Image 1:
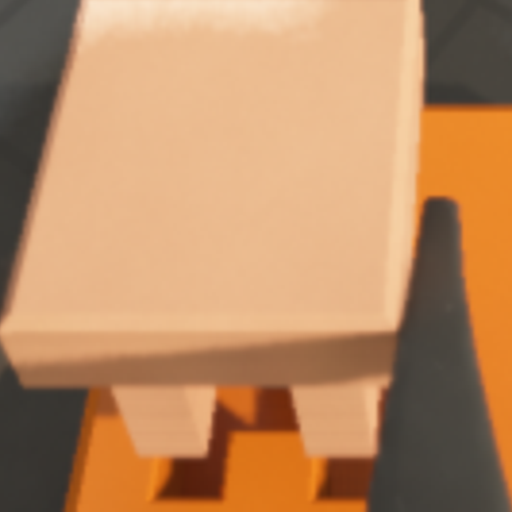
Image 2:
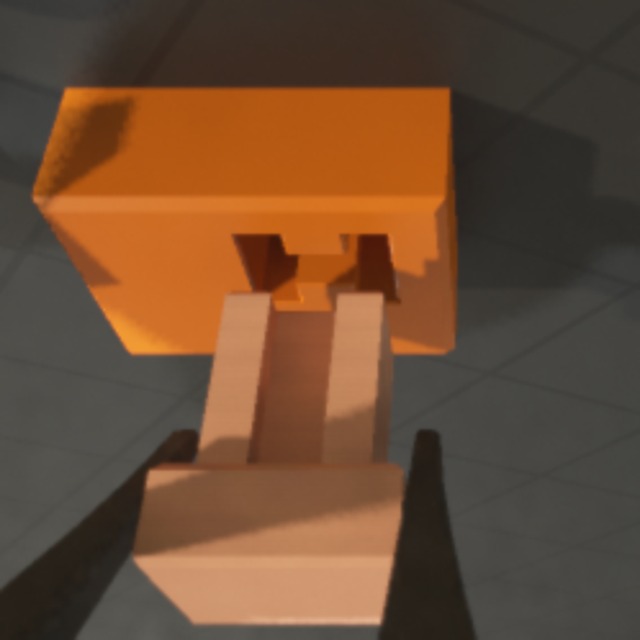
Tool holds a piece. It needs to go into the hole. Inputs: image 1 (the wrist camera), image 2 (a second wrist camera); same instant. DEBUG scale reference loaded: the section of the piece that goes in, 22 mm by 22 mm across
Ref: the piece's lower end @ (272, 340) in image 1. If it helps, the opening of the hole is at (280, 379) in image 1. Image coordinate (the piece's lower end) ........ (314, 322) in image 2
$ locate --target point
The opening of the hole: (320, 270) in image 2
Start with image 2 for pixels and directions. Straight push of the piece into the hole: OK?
Yes. It's lined up and straight, so guide it straight in.
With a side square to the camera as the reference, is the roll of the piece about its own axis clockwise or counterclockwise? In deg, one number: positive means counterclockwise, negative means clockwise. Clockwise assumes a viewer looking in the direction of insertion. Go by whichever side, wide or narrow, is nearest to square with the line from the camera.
10
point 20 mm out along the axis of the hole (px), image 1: (258, 285)
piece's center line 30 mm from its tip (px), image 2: (290, 541)
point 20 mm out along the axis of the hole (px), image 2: (305, 400)
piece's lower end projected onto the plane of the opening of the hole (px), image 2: (320, 271)
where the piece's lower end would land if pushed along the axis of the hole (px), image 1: (280, 378)
